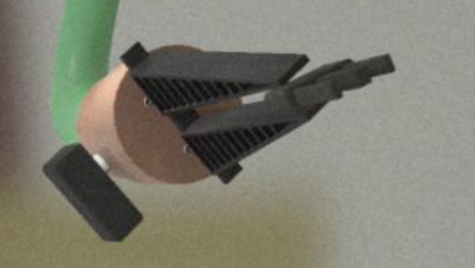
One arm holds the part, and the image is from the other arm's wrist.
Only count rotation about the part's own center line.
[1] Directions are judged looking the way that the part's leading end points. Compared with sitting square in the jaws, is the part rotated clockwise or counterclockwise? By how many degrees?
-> counterclockwise, 17 deg
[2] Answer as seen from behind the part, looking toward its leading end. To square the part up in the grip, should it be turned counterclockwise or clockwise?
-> clockwise
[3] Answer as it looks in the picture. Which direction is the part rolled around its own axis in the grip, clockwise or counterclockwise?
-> clockwise
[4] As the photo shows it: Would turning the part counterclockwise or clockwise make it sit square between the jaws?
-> counterclockwise
